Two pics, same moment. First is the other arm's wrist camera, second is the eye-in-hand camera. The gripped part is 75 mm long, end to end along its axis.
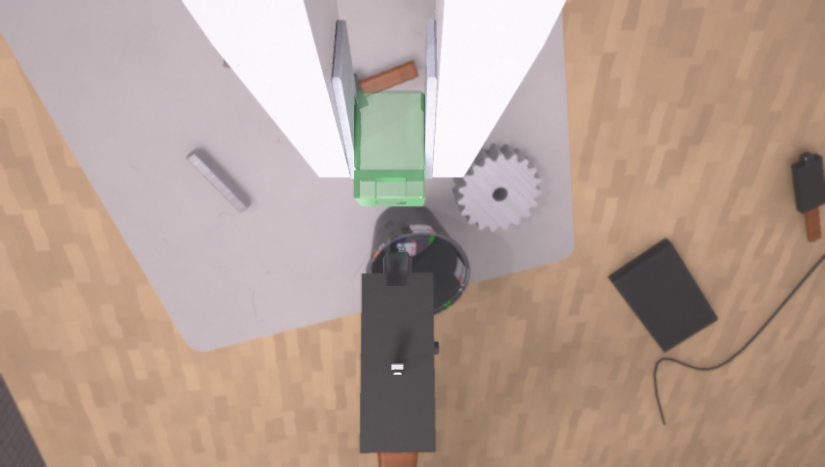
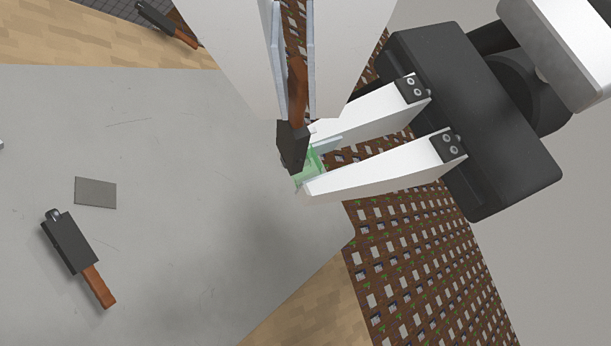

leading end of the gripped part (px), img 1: [397, 253]
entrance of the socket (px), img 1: [390, 202]
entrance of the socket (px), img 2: [302, 160]
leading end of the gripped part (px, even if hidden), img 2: [288, 161]
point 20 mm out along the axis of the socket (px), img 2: [299, 146]
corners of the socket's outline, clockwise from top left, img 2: [292, 157], [305, 151], [311, 163], [298, 169]
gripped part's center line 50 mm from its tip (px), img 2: [295, 110]
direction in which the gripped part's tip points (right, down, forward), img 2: [-0.09, 0.33, 0.94]
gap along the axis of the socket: 0.0115 m
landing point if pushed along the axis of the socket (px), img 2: [290, 169]
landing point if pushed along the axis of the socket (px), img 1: [397, 206]

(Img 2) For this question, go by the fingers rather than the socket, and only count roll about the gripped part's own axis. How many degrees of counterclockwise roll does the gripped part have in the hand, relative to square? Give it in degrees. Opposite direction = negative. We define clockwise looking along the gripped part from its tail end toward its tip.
+24

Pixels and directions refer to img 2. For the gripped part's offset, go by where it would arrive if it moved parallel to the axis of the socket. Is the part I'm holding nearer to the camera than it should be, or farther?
It's nearer than it should be.

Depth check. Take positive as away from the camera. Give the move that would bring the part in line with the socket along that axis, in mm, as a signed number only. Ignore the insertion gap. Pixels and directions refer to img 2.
+2.8

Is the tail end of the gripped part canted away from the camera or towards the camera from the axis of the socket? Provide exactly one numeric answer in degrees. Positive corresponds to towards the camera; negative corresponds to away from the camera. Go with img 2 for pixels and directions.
-1

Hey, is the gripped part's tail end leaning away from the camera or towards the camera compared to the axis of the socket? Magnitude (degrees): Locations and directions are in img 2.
away, 1°

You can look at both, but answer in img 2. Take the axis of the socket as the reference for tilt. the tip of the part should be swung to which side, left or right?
right

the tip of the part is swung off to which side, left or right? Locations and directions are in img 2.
left

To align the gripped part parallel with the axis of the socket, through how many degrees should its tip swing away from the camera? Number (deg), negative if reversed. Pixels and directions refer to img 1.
-8

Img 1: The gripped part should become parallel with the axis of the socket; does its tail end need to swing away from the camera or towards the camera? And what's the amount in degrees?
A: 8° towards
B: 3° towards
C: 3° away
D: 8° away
D
